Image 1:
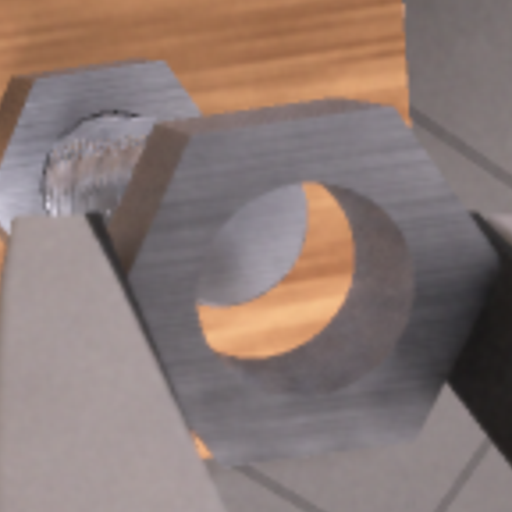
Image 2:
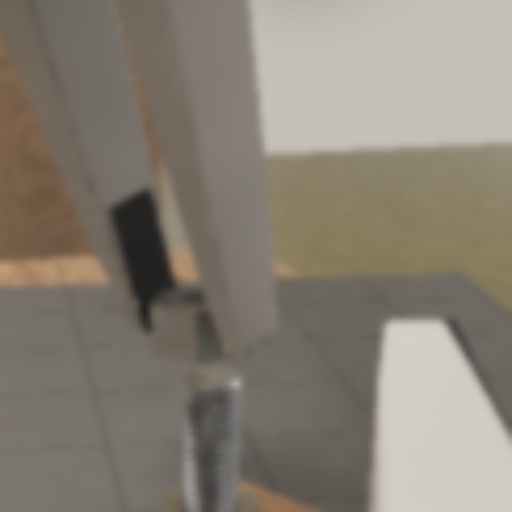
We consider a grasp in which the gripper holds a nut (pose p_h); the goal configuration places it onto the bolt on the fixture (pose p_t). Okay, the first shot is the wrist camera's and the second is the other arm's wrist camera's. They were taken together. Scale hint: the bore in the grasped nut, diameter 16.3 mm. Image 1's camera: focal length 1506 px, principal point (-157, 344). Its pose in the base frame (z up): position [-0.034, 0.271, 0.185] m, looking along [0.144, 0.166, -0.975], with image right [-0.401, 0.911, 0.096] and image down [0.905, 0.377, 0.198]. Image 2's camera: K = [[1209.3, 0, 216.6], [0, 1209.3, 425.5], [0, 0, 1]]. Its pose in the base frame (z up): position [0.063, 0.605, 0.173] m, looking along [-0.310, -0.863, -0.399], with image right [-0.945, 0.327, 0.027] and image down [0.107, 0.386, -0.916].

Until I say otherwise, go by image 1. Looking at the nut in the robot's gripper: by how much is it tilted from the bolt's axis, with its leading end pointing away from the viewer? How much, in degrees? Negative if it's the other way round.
+5
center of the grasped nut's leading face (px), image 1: (257, 262)
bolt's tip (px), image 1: (226, 223)
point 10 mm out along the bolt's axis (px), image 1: (268, 237)
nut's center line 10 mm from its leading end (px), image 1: (291, 283)
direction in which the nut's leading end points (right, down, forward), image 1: [0.00, -0.21, 0.98]
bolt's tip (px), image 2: (213, 376)
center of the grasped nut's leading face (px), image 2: (207, 347)
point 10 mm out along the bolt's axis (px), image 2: (214, 341)
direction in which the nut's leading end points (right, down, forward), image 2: [0.05, 0.94, 0.34]
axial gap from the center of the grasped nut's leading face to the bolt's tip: 9 mm
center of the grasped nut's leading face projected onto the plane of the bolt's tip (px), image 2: (206, 378)
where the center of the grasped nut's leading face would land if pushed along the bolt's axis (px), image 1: (221, 248)
